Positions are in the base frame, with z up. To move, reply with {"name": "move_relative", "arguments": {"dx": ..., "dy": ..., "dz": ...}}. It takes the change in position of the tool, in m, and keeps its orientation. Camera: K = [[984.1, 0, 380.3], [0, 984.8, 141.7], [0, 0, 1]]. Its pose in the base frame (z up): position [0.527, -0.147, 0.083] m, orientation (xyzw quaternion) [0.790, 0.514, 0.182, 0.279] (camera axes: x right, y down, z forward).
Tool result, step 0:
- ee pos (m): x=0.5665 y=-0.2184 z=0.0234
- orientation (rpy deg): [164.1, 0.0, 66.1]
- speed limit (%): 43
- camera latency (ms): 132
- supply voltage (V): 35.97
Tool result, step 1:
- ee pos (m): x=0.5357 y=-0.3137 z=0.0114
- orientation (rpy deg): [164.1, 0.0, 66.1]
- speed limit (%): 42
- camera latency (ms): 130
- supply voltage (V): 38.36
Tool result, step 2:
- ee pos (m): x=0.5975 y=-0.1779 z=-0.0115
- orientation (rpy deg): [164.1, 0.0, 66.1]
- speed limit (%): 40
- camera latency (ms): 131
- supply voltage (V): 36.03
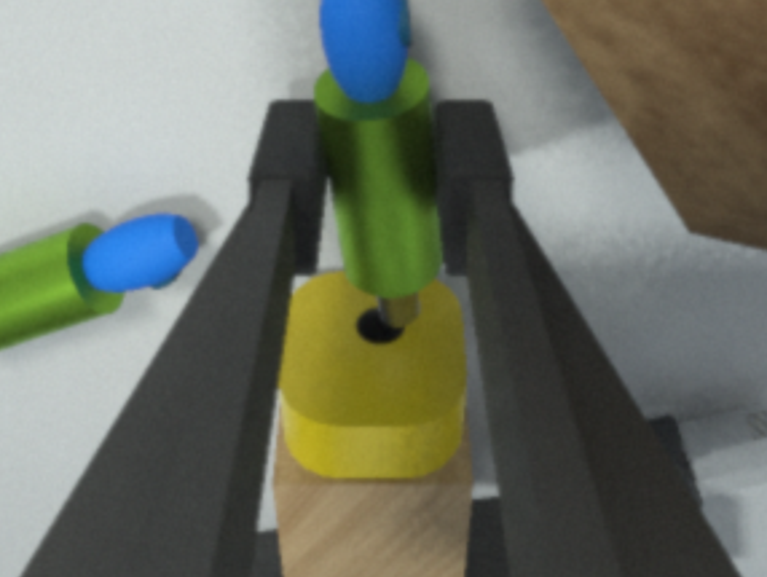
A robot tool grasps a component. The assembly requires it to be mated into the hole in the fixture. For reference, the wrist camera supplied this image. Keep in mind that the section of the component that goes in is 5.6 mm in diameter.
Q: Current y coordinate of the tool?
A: -0.1779 m
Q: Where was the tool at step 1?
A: x=0.5357 y=-0.3137 z=0.0114
